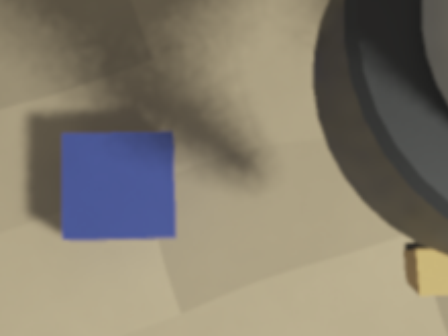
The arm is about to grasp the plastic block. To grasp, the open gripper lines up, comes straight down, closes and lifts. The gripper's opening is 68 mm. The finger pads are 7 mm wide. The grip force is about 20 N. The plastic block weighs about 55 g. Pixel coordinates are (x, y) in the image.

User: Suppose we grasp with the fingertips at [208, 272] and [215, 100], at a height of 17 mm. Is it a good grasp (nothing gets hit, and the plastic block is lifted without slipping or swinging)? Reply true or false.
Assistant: false
